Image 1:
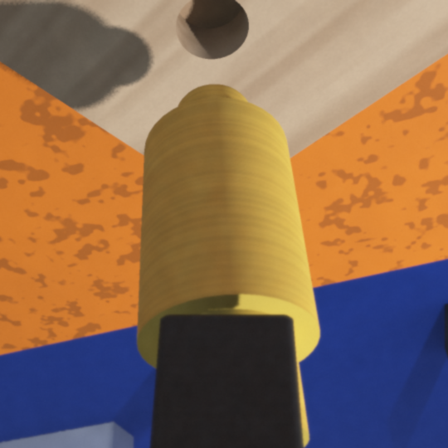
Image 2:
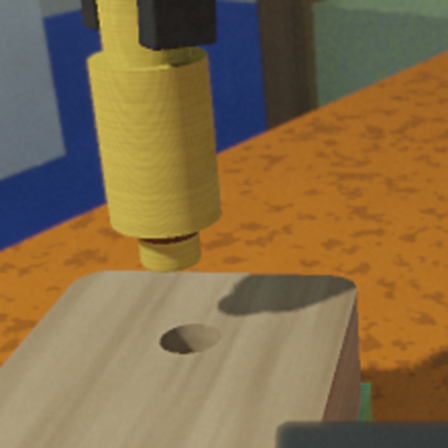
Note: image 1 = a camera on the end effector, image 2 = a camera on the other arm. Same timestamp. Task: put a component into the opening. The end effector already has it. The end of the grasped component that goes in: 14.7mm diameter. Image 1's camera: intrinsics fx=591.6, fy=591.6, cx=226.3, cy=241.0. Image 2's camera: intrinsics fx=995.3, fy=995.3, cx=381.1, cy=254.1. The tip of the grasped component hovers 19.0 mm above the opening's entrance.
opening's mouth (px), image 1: (212, 28)
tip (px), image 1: (213, 113)
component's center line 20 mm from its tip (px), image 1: (218, 188)
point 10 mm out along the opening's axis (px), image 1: (215, 57)
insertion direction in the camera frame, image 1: [-0.07, -0.79, 0.60]
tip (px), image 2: (171, 260)
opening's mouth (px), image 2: (190, 338)
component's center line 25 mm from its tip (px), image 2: (160, 163)
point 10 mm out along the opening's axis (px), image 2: (185, 302)
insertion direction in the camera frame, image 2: [0.03, 0.91, 0.42]
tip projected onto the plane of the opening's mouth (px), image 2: (180, 328)
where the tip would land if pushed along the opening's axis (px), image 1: (208, 54)
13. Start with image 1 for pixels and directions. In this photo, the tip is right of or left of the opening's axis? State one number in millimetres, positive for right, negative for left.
-1.3
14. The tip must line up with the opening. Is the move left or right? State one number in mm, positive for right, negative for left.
1.3
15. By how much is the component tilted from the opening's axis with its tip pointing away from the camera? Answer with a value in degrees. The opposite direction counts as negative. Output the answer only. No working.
0
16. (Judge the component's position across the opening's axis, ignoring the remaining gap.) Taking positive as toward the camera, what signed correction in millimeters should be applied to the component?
+6.3 mm
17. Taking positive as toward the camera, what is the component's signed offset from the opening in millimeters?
-6.3 mm
